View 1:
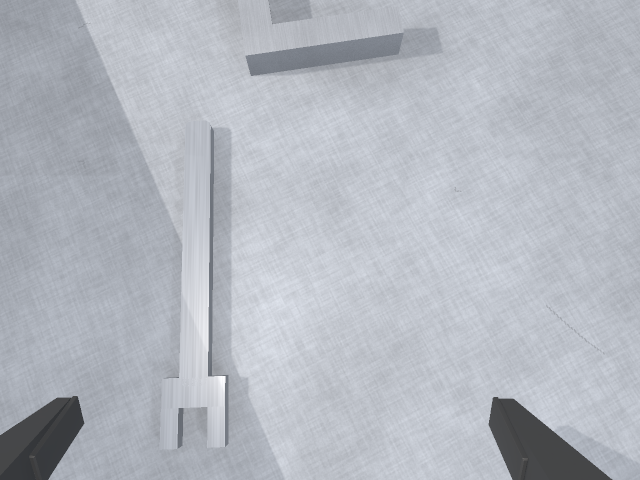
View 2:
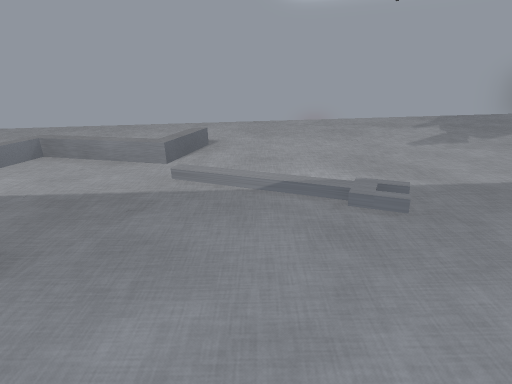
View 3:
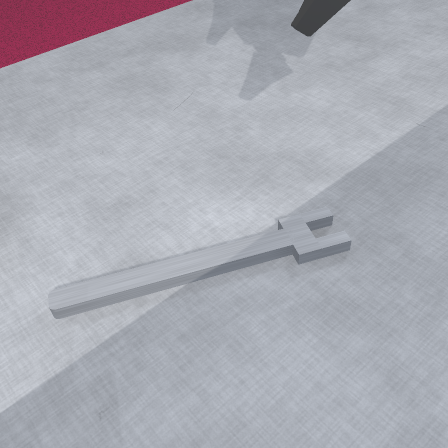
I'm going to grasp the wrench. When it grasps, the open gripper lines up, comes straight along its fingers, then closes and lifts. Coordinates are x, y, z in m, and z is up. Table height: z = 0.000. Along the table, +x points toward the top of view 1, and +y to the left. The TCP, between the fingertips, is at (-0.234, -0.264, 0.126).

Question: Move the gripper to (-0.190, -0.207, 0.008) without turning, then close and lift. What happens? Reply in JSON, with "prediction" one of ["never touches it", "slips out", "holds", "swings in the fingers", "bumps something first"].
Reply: {"prediction": "holds"}
